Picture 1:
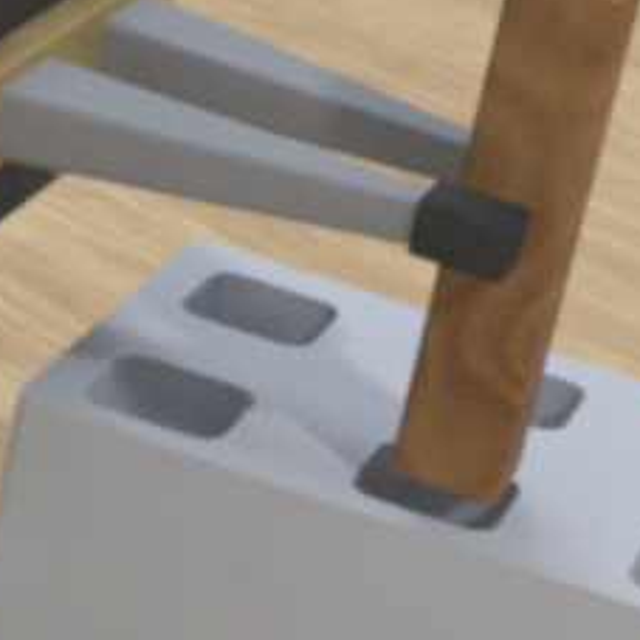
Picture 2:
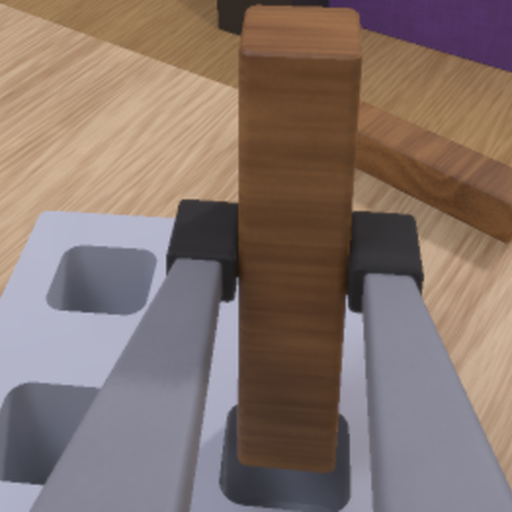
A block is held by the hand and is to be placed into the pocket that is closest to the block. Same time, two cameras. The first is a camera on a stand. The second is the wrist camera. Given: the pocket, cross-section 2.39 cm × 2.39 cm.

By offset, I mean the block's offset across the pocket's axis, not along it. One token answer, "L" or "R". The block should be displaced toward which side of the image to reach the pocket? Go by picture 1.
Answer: L

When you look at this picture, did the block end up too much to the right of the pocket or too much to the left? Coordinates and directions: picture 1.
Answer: right

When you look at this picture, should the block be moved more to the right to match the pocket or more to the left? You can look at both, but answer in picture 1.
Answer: left
